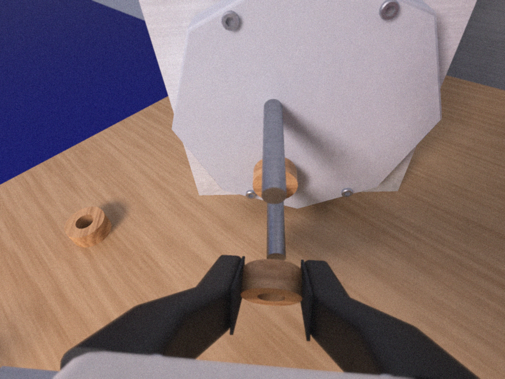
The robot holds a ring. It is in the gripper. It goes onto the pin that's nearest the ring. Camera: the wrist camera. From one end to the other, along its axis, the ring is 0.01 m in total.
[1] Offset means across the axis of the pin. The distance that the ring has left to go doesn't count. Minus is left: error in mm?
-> -1.5 mm
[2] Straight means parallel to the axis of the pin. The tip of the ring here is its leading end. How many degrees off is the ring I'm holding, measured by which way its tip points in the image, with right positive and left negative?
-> 3°
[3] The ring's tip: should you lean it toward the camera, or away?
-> away
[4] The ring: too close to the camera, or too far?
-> Too close
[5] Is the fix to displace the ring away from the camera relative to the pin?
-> Yes
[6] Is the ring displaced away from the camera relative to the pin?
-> No
